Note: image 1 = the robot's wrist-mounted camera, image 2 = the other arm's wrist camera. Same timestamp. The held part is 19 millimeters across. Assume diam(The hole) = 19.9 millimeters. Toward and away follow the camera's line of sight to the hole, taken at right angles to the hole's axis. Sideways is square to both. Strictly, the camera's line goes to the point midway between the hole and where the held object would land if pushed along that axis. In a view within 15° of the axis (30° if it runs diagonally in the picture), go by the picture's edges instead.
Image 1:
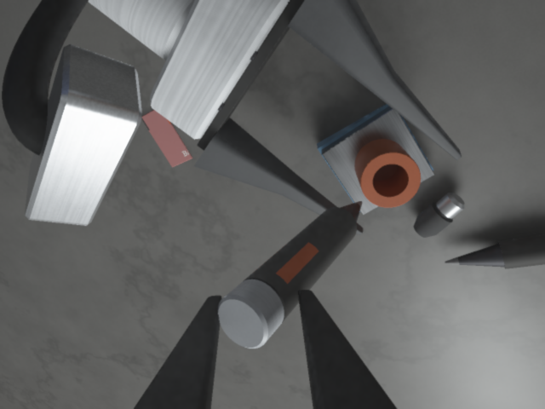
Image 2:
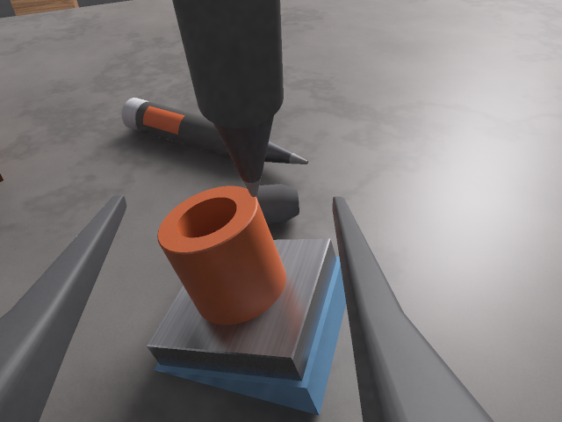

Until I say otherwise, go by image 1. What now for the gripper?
Tilt the held part's rear end 21° right and 13° away from the camera, pivoting on its leading end. Shift the held part 19.7 mm right and 1.7 mm toward the camera. Then guide it straight in.
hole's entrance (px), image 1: (390, 180)
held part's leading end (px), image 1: (360, 202)
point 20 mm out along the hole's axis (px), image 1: (398, 193)
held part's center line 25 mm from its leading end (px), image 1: (345, 217)
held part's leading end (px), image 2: (254, 194)
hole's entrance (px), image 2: (206, 216)
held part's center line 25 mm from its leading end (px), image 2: (245, 132)
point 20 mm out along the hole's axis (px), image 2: (180, 162)
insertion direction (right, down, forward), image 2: [0.28, 0.78, 0.56]
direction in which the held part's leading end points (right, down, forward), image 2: [0.03, 0.56, 0.83]
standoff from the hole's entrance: 7.9 mm
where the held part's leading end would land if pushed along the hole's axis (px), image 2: (262, 215)
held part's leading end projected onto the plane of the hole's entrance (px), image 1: (359, 197)
